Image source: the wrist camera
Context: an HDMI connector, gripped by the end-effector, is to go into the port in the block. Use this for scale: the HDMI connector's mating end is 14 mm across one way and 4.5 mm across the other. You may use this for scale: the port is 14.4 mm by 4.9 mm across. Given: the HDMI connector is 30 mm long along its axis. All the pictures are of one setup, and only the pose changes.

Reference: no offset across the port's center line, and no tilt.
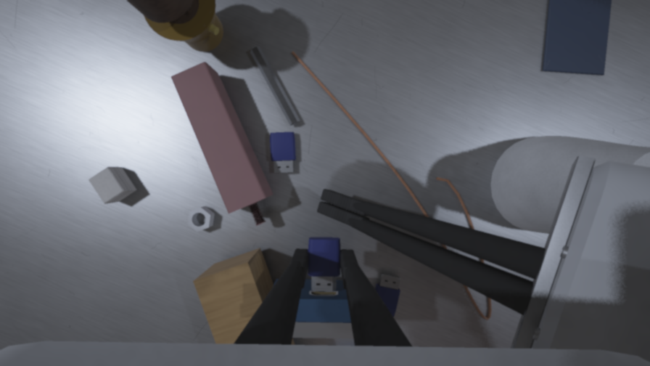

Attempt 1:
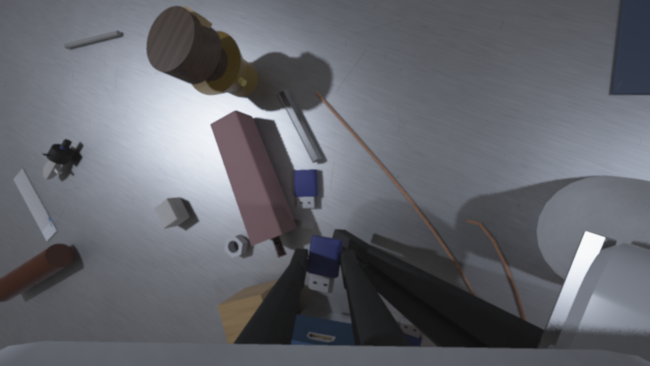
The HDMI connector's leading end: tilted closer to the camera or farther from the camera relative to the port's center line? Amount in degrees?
3.6 degrees closer
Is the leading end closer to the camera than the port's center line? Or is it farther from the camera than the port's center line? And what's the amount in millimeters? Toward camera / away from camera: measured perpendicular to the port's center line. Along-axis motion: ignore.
3.4 mm closer
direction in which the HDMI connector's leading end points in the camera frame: [-0.13, 0.99, -0.04]

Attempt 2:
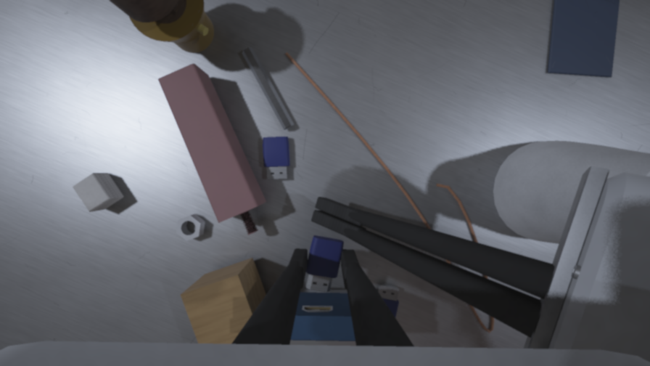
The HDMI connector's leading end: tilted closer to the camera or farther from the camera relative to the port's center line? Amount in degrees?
0.4 degrees farther
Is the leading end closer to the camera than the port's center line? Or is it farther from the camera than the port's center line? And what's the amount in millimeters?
9.9 mm farther
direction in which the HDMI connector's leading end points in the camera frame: [-0.21, 0.98, 0.04]

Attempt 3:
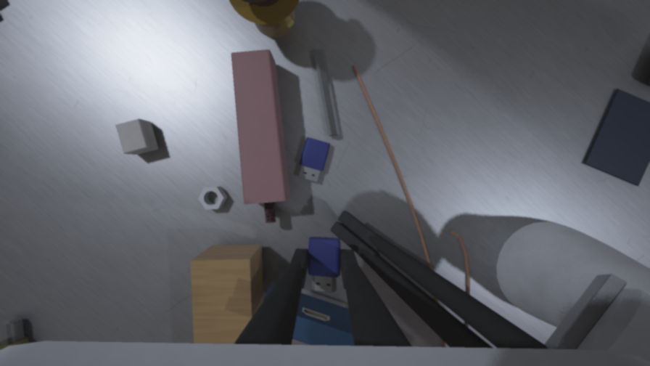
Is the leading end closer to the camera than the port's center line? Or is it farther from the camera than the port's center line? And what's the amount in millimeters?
1.6 mm farther
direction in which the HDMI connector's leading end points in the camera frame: [-0.02, 1.00, 0.04]
